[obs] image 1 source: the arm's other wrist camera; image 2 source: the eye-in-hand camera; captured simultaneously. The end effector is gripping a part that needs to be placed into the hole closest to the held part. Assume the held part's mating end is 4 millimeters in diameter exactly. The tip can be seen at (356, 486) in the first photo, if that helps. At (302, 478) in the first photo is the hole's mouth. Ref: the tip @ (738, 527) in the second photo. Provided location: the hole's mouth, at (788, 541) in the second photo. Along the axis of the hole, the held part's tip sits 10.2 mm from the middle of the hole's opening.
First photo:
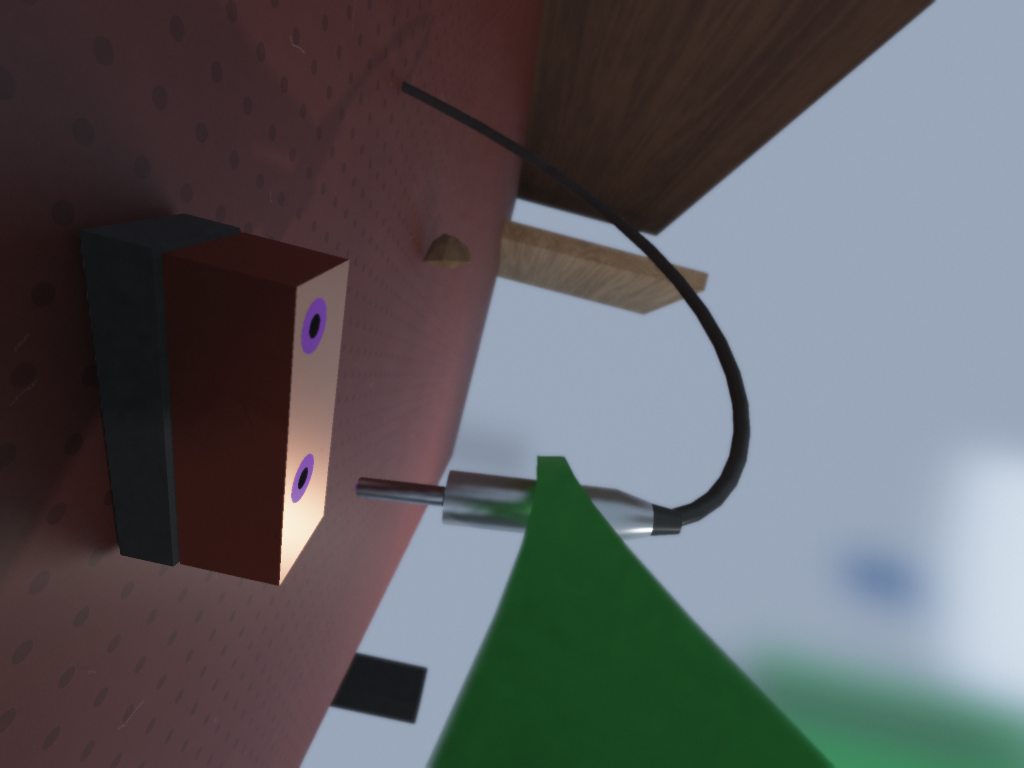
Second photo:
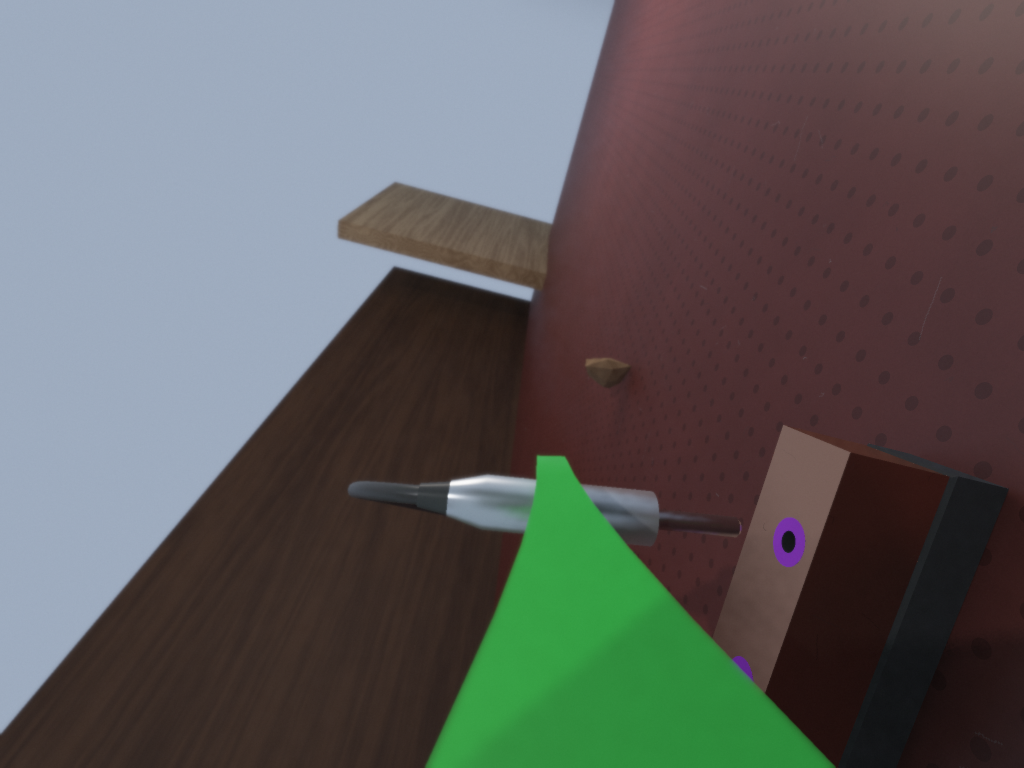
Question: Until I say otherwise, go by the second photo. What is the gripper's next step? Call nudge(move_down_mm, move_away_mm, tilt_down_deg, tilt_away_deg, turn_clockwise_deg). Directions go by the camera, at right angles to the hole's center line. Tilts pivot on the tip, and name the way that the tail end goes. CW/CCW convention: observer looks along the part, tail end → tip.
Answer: nudge(0.5, -1.2, -7, -3, 0)
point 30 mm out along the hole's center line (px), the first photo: (453, 513)
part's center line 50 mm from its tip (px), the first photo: (606, 514)
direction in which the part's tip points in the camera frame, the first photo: [-0.99, -0.11, -0.01]
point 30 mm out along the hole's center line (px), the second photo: (646, 509)
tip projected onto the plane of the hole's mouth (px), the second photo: (785, 538)
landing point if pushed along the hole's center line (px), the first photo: (305, 474)
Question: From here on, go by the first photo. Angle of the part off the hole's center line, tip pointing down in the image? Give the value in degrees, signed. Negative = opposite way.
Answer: +7
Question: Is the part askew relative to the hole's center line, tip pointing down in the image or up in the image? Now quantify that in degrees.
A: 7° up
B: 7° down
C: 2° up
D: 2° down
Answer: B
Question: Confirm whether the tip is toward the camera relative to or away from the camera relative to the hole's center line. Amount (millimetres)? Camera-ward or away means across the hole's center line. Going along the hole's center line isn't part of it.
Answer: away, 1 mm
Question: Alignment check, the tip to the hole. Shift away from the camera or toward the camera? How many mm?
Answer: toward, 1 mm
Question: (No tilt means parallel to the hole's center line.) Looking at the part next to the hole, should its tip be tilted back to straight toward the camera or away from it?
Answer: Its tip should be tilted back toward the camera.
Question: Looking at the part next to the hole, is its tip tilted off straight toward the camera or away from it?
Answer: Its tip is tilted off away from the camera.
